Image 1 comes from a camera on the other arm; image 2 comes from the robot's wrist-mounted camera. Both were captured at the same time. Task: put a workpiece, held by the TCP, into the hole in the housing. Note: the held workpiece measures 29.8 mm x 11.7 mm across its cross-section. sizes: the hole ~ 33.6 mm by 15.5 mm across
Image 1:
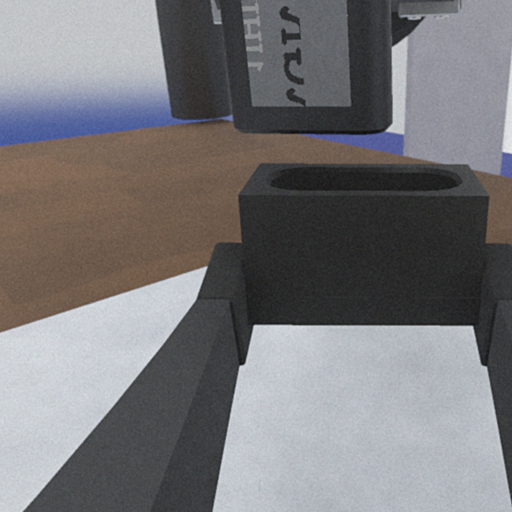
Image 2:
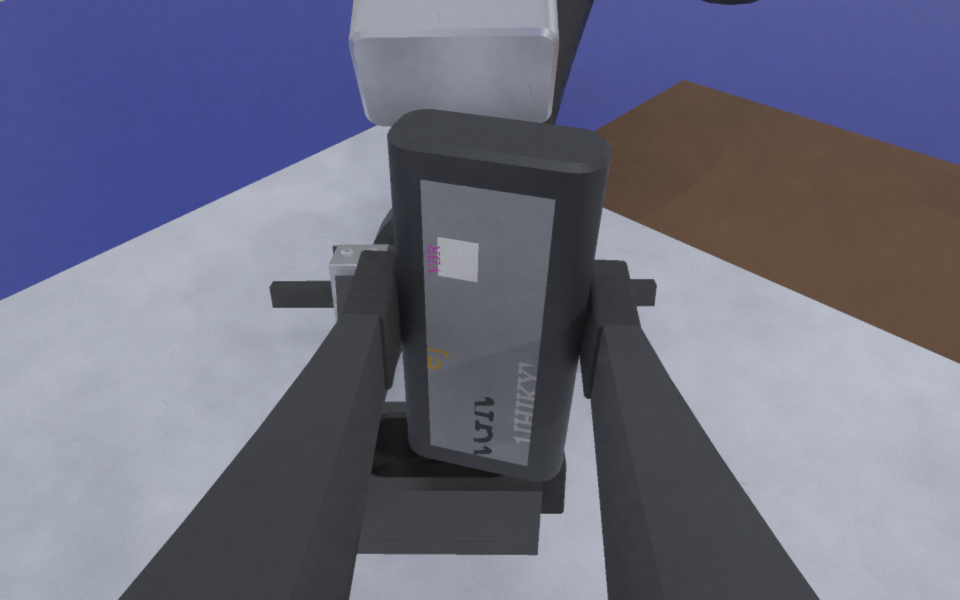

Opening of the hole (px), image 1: [363, 178]
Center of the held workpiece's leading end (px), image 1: [312, 129]
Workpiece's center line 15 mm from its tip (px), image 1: [307, 43]
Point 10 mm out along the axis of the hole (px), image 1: [364, 121]
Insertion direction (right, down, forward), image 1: [0.00, 0.92, 0.39]
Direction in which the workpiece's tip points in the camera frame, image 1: [0.03, 0.92, 0.40]
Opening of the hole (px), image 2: [440, 443]
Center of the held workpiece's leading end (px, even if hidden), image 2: [485, 447]
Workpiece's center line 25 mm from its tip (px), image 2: [489, 354]
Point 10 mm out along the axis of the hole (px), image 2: [437, 412]
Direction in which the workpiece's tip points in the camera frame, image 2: [-0.01, 0.76, 0.65]
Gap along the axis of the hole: 7.5 mm
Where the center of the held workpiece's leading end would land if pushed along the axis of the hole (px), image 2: [485, 471]
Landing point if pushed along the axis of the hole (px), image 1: [314, 169]
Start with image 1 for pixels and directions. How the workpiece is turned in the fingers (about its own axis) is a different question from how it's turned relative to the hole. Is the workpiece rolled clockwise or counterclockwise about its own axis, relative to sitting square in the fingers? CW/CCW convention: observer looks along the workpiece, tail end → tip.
Clockwise
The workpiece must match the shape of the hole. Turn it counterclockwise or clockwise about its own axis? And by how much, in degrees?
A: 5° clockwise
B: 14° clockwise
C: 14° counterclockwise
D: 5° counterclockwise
C
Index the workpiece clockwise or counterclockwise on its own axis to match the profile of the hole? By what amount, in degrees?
14° counterclockwise
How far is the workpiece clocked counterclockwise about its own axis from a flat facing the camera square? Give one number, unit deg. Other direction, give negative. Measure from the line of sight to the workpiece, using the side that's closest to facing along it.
-19
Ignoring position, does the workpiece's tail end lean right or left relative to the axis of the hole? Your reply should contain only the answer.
Left
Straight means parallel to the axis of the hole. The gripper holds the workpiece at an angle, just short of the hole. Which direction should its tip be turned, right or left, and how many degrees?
Left, 2 degrees
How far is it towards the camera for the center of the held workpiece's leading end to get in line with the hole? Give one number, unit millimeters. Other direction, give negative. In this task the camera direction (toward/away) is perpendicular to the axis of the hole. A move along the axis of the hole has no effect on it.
+7.3
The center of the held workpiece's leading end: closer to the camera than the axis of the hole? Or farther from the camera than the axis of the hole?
Farther
